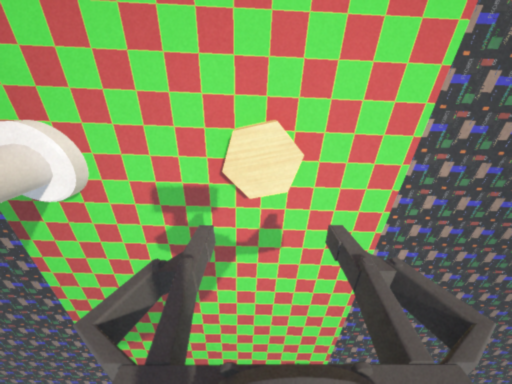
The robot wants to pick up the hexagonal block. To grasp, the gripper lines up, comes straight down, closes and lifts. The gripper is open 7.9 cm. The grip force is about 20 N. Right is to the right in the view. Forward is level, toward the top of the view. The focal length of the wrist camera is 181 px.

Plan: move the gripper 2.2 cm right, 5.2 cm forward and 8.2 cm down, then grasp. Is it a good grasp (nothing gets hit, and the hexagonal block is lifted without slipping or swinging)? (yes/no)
no

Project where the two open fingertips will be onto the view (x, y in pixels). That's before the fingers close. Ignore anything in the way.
(249, 139) and (328, 139)

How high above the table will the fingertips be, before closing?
2.2 cm

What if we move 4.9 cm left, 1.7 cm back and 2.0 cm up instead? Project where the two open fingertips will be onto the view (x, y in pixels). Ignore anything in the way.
(134, 275) and (256, 274)

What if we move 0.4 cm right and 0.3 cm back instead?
(221, 237) and (331, 236)

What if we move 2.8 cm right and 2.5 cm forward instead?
(254, 203) and (376, 202)
